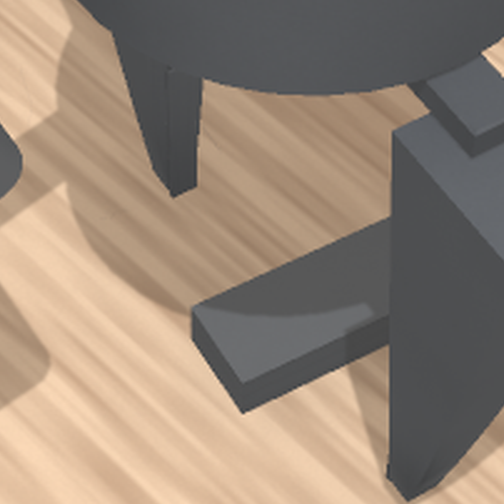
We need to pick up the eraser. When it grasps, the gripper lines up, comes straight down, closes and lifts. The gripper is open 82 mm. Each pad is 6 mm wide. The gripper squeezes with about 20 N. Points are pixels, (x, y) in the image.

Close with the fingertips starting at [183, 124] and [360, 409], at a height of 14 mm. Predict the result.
The fingers miss it, and close on air.
